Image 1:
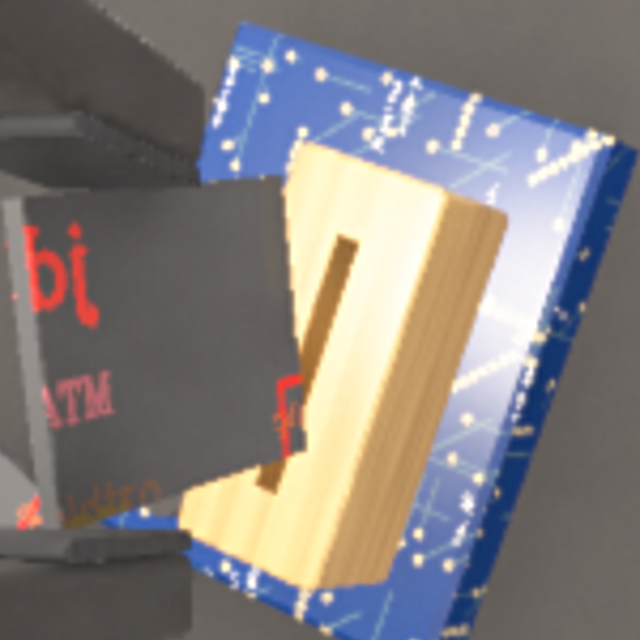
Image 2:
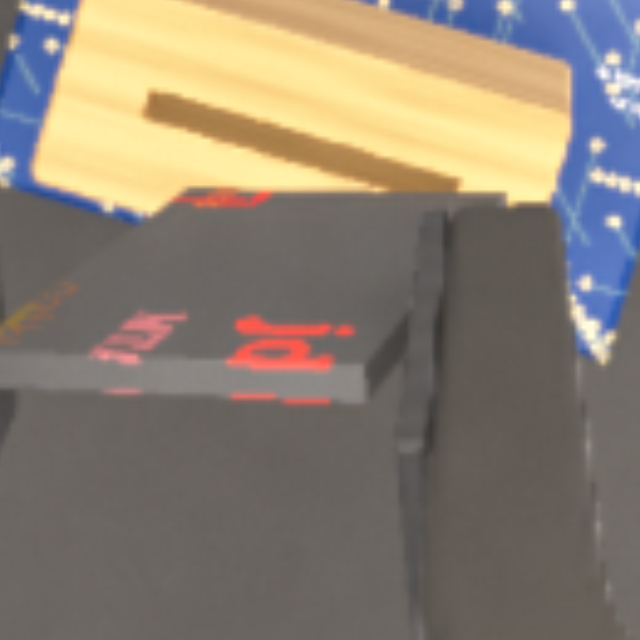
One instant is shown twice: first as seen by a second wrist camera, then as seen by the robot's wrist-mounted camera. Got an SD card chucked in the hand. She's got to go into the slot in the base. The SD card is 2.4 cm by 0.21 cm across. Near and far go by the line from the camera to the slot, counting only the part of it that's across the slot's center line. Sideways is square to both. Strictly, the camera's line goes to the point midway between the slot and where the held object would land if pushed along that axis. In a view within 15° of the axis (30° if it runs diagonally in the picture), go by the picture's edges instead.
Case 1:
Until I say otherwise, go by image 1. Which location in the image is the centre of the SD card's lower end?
(286, 314)

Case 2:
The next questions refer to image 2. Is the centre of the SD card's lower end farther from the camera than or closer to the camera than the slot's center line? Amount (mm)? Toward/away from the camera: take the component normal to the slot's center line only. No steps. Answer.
Farther, 0.2 mm

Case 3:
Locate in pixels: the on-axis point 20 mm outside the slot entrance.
(258, 253)

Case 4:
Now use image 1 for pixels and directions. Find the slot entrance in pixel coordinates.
(305, 366)

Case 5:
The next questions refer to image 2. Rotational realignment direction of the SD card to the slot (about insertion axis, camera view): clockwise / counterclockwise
clockwise

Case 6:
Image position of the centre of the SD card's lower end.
(345, 204)

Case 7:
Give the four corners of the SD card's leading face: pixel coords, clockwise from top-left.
(189, 186), (506, 192), (508, 222), (190, 215)

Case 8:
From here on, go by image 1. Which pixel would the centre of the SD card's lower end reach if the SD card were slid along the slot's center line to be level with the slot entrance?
(325, 321)

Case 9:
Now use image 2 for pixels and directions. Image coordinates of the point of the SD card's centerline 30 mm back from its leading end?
(175, 363)

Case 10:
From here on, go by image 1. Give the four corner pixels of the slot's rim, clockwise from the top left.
(336, 234), (358, 242), (275, 495), (254, 486)

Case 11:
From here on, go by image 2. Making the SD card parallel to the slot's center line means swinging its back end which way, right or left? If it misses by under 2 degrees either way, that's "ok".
Right

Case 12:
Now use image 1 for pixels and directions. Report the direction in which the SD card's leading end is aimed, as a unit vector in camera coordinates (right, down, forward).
[0.48, -0.19, 0.86]

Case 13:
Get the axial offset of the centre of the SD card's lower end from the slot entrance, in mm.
6.6 mm

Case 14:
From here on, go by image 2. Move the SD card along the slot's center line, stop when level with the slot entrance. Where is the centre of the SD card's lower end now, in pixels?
(356, 172)

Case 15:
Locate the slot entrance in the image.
(300, 149)

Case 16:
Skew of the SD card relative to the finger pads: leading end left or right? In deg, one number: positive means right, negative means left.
12.0

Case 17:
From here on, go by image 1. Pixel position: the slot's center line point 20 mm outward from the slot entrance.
(178, 350)

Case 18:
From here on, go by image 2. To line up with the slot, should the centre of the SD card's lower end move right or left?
Left

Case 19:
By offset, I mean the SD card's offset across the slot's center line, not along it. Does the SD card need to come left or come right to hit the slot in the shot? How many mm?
Left, 4.5 mm

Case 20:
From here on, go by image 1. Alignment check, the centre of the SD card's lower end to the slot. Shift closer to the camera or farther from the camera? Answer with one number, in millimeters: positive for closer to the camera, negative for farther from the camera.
-1.3

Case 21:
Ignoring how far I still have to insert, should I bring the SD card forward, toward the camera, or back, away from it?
I should bring it back.

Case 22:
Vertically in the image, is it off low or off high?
High
